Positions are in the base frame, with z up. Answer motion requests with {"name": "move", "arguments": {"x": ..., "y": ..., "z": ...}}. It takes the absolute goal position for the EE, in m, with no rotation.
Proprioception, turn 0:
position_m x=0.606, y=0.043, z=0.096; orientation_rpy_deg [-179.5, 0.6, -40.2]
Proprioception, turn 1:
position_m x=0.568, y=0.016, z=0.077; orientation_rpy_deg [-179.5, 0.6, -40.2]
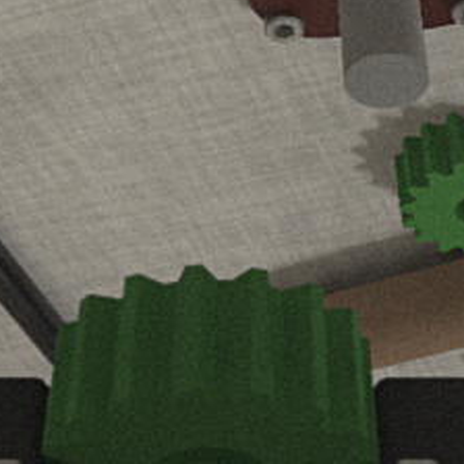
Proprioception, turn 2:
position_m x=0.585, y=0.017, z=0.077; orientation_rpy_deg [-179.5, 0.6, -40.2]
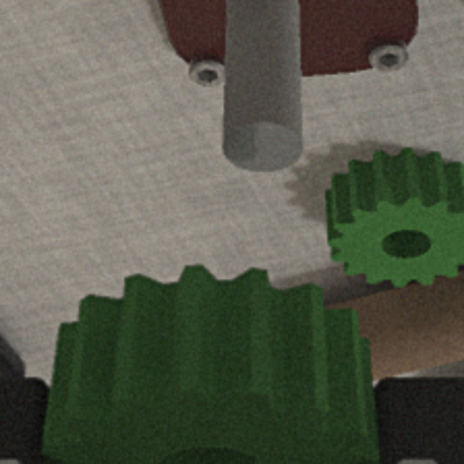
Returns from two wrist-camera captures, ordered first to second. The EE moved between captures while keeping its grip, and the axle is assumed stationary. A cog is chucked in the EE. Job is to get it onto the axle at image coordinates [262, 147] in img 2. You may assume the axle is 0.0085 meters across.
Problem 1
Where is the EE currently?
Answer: x=0.585, y=0.017, z=0.077
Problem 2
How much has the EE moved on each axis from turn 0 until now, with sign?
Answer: x=-0.021, y=-0.026, z=-0.019
